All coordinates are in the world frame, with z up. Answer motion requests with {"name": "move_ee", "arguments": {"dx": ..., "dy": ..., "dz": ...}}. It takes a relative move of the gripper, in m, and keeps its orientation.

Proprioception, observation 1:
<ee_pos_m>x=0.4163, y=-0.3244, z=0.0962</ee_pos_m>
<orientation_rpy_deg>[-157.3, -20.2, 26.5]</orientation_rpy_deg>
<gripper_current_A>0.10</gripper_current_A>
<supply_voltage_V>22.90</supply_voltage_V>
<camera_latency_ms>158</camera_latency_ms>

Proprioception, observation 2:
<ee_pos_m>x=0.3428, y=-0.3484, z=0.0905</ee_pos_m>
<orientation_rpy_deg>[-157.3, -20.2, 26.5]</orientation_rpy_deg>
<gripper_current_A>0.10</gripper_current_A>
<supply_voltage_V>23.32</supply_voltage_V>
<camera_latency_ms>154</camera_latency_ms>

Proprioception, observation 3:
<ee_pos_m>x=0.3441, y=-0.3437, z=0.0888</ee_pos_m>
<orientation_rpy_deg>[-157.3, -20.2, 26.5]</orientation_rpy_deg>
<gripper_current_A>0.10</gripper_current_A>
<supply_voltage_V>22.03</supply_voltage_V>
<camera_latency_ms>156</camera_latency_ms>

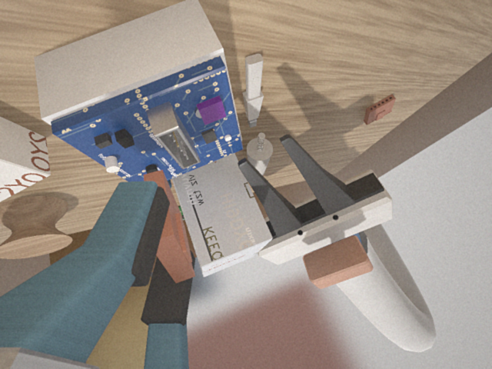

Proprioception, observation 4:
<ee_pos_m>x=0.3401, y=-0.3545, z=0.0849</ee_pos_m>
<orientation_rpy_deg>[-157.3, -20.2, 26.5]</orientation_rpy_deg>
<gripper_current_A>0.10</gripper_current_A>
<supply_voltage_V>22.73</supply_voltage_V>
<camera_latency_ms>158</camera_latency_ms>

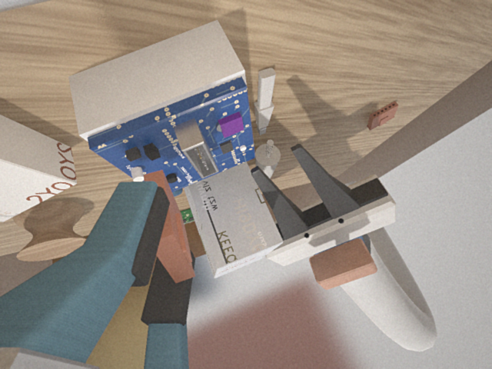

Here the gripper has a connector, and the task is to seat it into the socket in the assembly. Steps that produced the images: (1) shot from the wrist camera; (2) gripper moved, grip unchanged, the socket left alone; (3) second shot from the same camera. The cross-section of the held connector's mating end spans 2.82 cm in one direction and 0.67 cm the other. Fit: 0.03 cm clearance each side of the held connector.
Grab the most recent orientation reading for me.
[-157.3, -20.2, 26.5]
